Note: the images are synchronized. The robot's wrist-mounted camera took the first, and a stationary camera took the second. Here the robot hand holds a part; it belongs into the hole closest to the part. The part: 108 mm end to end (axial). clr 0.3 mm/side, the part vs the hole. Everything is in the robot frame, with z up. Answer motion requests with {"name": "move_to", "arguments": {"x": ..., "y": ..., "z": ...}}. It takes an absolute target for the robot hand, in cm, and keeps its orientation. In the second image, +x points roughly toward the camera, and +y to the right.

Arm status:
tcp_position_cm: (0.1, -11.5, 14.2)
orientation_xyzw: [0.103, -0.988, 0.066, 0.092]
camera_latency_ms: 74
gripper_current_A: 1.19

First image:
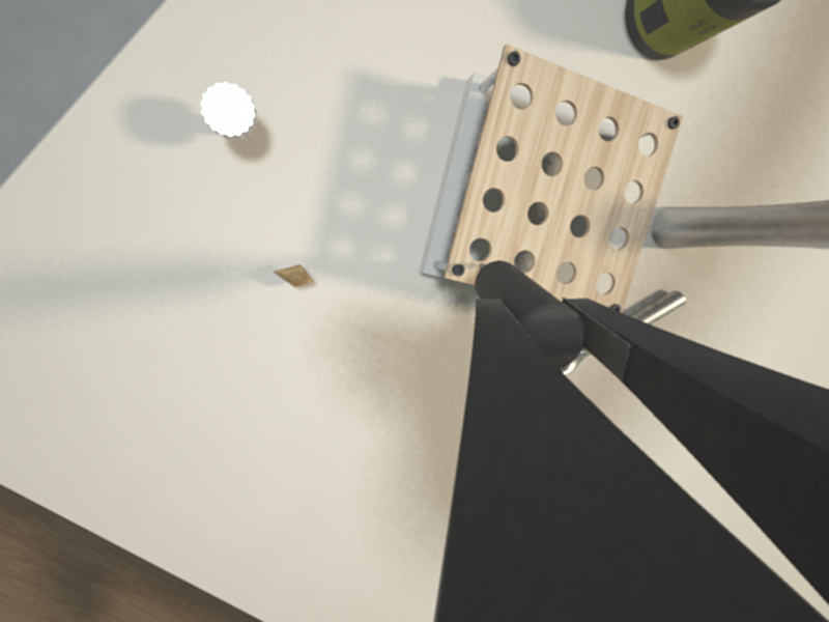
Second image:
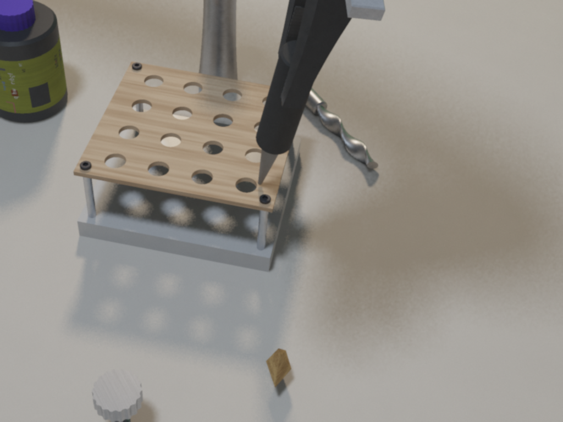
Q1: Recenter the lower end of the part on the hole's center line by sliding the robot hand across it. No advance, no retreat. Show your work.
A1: Now at (0.1, -11.5, 14.2)
Move by (0.1, -0.8, 0.0)
x: 0.1 + 0.1 = 0.2
y: -11.5 - 0.8 = -12.3
z: 14.2 + 0.0 = 14.2
=> {"name": "move_to", "arguments": {"x": 0.2, "y": -12.3, "z": 14.2}}
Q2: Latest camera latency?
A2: 74 ms
